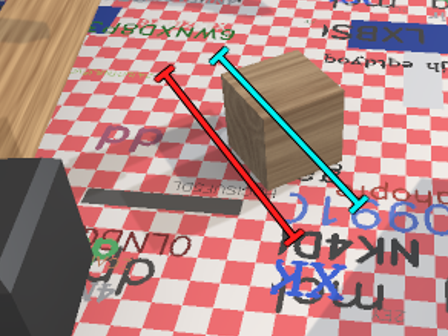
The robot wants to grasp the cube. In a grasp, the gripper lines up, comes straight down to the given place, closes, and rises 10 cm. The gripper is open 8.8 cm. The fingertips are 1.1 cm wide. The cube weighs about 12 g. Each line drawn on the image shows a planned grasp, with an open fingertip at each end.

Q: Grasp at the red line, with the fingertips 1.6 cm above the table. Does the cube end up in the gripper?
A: No
